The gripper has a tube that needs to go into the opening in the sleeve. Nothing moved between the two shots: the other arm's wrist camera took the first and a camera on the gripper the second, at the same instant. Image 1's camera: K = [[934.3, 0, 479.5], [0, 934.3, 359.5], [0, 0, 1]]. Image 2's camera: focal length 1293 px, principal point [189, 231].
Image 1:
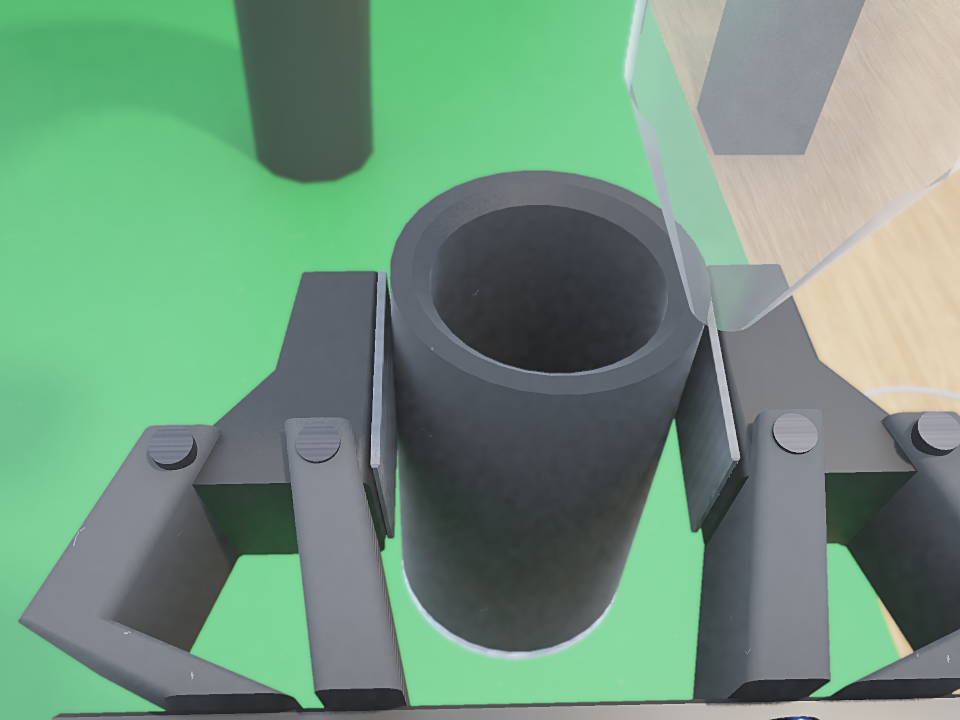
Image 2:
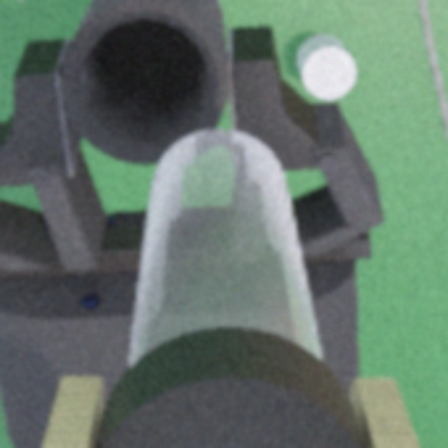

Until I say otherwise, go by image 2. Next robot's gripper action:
Move the tube 15.8 mm left and 14.4 mm up in the image. Then guide it straight in.
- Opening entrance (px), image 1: [550, 269]
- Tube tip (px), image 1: [723, 305]
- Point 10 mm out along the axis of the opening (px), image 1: [559, 201]
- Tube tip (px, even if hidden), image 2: [217, 161]
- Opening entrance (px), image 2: [145, 84]
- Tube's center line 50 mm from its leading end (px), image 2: [220, 240]
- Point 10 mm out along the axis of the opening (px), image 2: [143, 94]
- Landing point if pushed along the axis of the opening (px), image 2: [217, 148]
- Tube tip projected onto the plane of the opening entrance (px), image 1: [699, 374]
